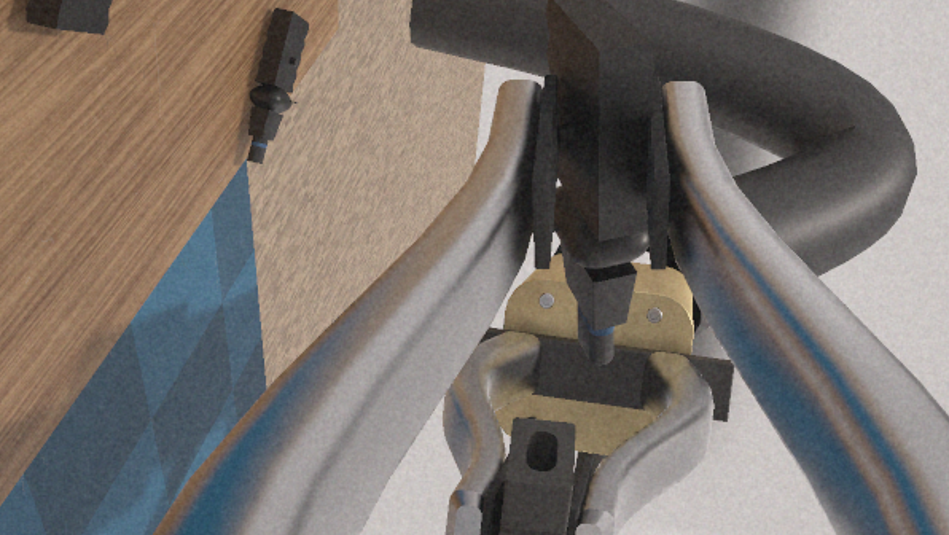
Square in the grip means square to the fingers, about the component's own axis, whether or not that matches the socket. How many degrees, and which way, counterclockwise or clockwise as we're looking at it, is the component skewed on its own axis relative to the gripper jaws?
21.0 degrees counterclockwise
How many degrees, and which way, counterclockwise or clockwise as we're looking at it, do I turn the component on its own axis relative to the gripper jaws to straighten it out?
21.0 degrees clockwise
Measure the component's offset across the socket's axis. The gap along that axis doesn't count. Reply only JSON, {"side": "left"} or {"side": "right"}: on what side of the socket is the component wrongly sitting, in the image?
{"side": "right"}
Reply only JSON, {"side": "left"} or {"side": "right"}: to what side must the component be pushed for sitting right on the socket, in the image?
{"side": "left"}
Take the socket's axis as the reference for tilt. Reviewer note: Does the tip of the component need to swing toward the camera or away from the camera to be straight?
The tip needs to swing 6.1° toward the camera.
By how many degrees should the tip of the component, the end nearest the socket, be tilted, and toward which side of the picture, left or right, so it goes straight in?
6.6° to the left
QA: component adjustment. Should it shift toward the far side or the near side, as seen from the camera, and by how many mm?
Far side, 3.2 mm
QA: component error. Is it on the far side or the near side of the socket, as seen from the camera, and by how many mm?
Near side, 3.2 mm
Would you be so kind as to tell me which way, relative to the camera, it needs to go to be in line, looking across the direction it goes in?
Away from the camera
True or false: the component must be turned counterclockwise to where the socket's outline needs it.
False
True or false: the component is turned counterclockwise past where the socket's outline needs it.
True
